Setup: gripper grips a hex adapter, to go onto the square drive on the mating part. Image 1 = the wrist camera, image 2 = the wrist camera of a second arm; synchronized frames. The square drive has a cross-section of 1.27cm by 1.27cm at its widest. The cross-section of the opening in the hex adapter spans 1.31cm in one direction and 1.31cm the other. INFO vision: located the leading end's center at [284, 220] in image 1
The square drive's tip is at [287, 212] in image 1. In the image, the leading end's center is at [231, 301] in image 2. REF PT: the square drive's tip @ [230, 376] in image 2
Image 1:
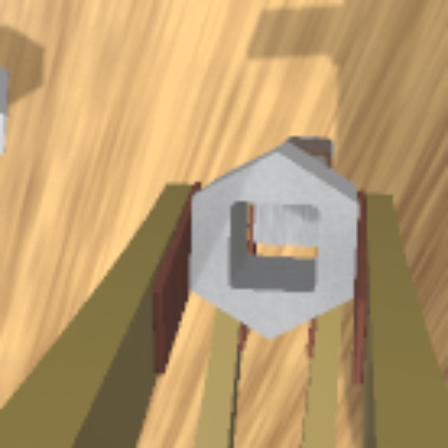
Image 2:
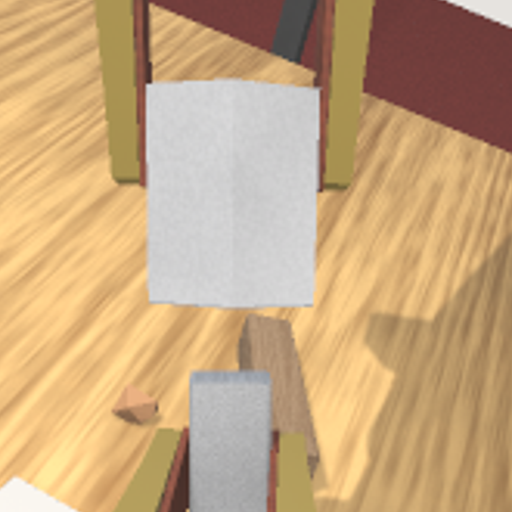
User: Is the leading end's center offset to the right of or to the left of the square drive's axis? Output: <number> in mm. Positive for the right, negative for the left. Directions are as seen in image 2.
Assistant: 0.0
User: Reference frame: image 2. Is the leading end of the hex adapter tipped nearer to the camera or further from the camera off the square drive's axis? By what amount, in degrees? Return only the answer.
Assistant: 0°
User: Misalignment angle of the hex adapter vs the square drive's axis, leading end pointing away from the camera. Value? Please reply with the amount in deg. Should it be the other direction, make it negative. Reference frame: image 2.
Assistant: 0
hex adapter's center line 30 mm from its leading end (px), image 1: [273, 247]
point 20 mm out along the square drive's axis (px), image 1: [281, 226]
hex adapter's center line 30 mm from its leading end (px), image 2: [233, 95]
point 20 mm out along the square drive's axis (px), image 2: [231, 247]
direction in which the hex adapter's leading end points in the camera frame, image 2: [-0.02, 0.97, 0.25]
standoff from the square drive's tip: 11.9 mm
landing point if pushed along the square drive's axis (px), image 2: [230, 376]
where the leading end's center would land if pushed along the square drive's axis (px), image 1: [287, 212]
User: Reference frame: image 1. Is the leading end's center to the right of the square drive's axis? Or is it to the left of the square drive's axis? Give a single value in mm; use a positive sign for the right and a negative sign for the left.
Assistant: 0.0
